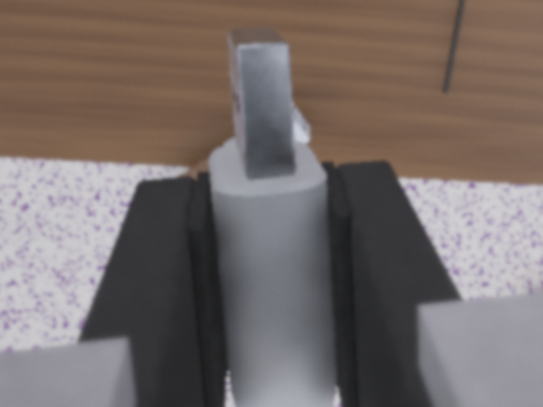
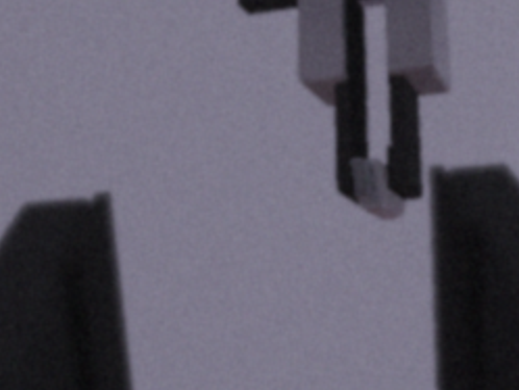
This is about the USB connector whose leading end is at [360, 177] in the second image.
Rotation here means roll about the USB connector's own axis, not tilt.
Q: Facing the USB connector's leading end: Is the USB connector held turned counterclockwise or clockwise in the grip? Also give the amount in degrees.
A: Counterclockwise, 5.1°
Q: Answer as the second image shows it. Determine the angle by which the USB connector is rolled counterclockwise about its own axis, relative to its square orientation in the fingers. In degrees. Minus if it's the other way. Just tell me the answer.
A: +5.1
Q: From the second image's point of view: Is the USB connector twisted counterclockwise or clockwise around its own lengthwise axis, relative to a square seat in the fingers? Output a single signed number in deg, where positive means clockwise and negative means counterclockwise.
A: -5.1
